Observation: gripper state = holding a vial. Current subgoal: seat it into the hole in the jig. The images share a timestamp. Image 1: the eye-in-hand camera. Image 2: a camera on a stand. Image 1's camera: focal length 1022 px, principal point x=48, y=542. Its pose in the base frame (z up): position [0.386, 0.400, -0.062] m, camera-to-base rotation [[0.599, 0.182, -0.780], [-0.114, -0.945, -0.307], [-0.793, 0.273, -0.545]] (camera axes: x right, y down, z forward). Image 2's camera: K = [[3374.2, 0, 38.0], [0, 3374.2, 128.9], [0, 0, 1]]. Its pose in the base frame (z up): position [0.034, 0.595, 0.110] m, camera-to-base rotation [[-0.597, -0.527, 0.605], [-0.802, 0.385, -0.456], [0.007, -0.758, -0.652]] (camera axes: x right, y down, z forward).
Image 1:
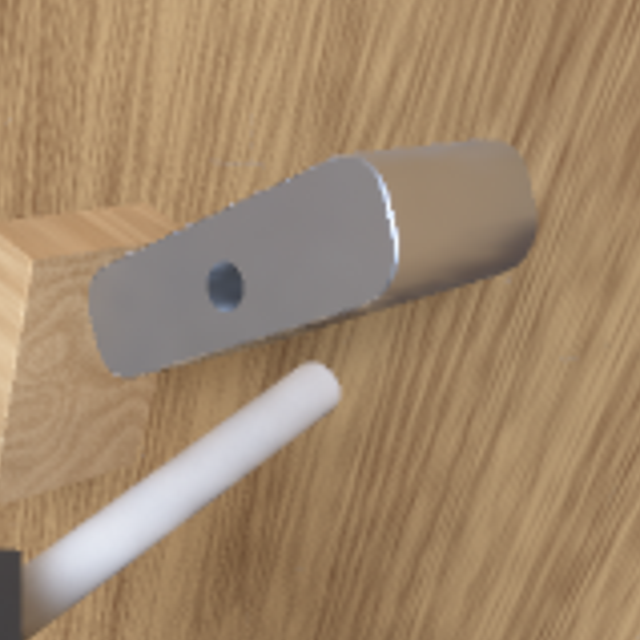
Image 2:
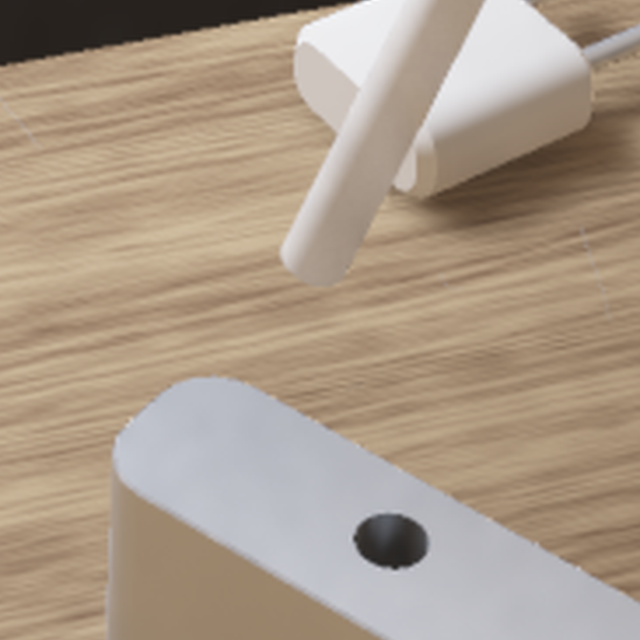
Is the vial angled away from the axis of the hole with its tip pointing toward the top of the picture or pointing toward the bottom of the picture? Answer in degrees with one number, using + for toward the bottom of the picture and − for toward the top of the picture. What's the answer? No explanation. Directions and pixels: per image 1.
-18
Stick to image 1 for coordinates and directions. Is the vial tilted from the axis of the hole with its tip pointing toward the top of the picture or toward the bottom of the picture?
up
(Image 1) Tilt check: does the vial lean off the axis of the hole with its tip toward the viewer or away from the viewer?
toward
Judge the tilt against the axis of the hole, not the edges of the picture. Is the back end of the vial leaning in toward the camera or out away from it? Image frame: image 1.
away
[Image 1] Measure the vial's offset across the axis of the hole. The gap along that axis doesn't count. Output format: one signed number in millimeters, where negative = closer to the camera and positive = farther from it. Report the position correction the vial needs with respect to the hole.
31
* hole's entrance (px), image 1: x=225, y=286
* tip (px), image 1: x=321, y=384
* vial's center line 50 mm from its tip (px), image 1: x=94, y=551
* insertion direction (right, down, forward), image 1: [0.79, -0.27, 0.55]
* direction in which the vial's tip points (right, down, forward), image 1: [0.77, -0.55, 0.32]
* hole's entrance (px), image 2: x=391, y=541
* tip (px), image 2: x=310, y=267
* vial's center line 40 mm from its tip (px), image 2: x=430, y=28
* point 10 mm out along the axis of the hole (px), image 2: x=397, y=487
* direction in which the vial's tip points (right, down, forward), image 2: [-0.34, 0.78, 0.52]
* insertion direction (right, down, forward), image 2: [-0.01, 0.76, 0.65]
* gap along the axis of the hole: 1.4 cm
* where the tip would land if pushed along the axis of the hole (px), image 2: x=304, y=344
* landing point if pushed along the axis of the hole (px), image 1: x=374, y=368
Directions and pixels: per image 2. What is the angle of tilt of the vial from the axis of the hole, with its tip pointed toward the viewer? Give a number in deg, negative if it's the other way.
+10
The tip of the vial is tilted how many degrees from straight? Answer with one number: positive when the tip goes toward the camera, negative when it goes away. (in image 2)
+10°
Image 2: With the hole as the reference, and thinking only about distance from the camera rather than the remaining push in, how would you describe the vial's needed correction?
Closer to the camera
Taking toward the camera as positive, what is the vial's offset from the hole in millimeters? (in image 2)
-34 mm
